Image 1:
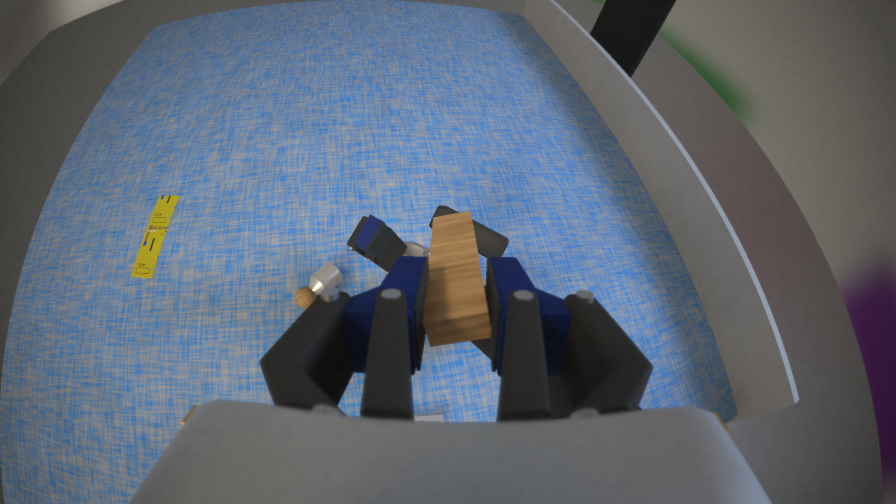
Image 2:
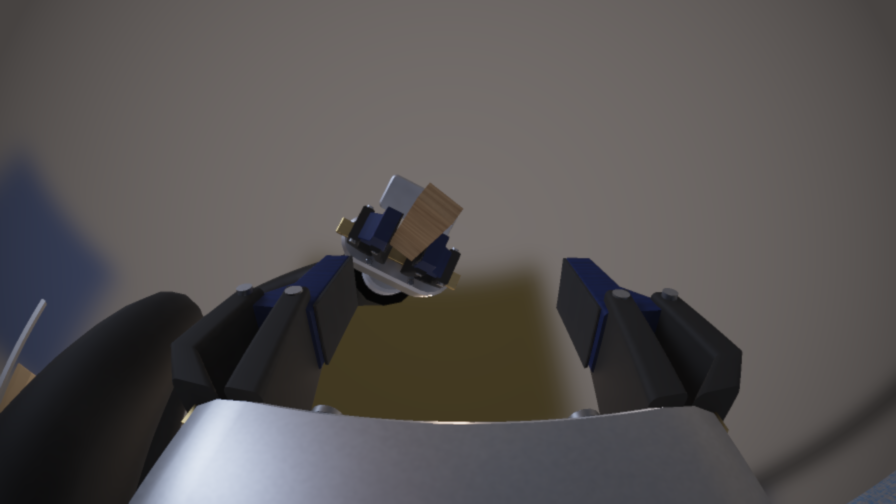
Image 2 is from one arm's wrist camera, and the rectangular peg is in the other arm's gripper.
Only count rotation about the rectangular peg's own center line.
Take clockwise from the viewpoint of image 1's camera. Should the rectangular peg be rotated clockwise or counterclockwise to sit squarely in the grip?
Clockwise
